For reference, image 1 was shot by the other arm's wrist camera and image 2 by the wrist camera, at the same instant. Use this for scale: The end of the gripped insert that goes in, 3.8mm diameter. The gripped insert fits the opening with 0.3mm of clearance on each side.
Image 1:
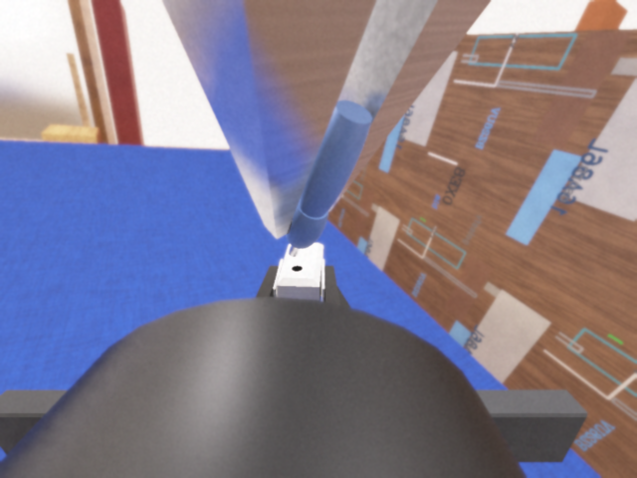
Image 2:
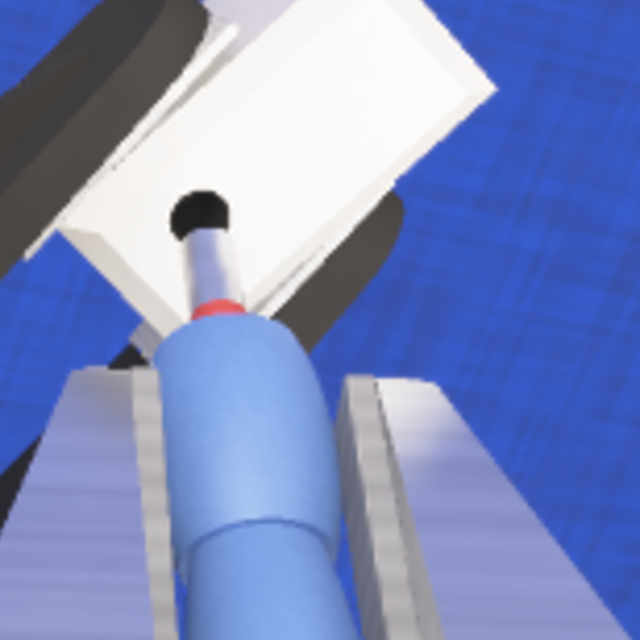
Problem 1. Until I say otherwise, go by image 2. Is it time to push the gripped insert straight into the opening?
No. Swing the gripped insert's back end 4 degrees right and 30 degrees up in the image, pivoting on its tip. Move the gripped insert 1.1 mm right. Then guide it straight in.
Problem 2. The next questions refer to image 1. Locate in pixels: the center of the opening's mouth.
(297, 268)
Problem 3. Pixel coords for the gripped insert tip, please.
(293, 252)
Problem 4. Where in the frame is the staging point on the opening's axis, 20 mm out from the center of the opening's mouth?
(294, 218)
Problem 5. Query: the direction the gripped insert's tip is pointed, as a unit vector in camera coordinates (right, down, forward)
[-0.30, 0.57, 0.76]
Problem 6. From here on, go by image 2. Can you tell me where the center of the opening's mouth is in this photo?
(200, 219)
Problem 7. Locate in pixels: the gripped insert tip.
(207, 245)
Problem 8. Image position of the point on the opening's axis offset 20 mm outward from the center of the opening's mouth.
(274, 319)
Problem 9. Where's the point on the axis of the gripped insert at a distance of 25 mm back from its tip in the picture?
(258, 567)
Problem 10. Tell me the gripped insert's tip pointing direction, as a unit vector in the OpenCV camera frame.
[-0.05, -0.73, 0.68]
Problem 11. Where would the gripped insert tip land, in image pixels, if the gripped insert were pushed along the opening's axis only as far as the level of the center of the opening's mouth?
(184, 214)
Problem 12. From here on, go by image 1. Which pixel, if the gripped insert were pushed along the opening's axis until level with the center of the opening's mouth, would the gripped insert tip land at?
(294, 269)
